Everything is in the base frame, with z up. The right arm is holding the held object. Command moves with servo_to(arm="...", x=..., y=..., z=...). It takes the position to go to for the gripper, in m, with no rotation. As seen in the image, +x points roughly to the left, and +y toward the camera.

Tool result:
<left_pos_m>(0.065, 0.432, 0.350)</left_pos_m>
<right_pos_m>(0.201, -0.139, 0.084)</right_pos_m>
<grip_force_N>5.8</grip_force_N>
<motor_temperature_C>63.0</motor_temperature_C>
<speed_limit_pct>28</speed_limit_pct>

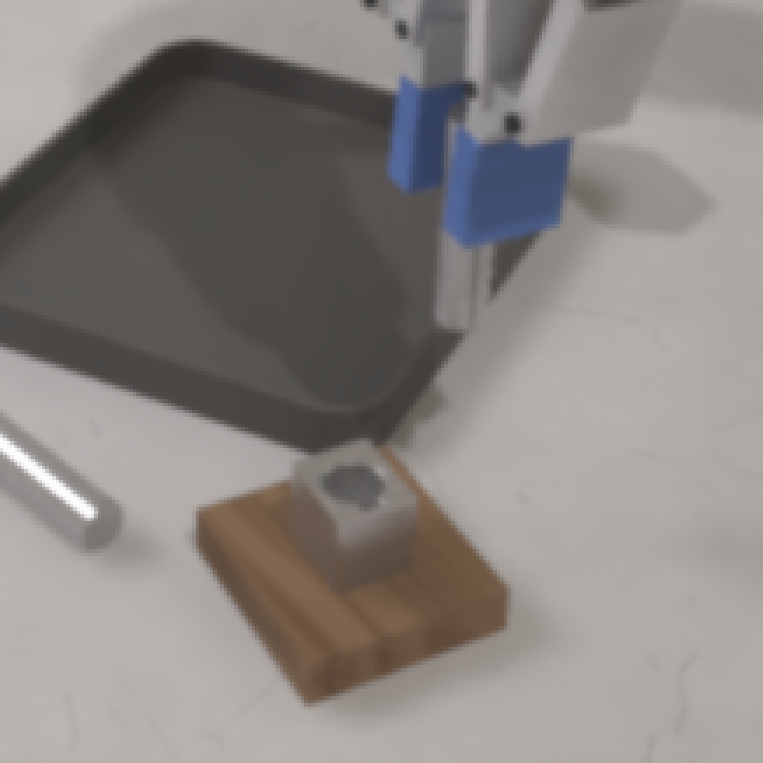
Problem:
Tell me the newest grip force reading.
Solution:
5.8 N
